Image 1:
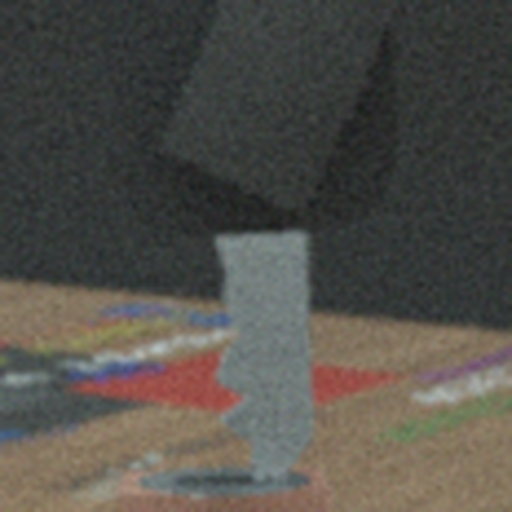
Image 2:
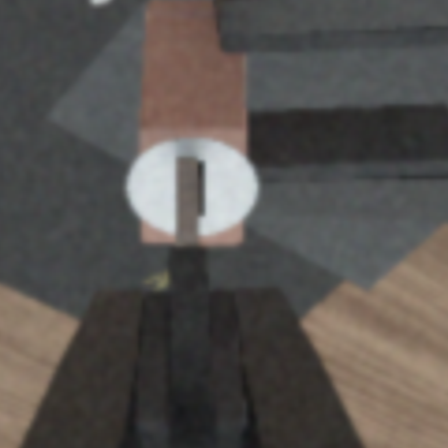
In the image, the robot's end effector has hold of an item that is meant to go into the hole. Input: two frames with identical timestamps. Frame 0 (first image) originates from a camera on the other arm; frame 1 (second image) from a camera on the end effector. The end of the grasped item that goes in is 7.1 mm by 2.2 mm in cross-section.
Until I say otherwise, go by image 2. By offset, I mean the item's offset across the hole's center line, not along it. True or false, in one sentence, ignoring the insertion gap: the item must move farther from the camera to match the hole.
True, it must move farther from the camera.
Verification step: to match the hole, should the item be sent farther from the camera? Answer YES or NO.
YES
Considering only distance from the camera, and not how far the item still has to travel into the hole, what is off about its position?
It is too close to the camera
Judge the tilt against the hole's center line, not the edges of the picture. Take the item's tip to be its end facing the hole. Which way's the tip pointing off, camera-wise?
Toward the camera.
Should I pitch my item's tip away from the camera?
Yes.
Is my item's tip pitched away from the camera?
No.
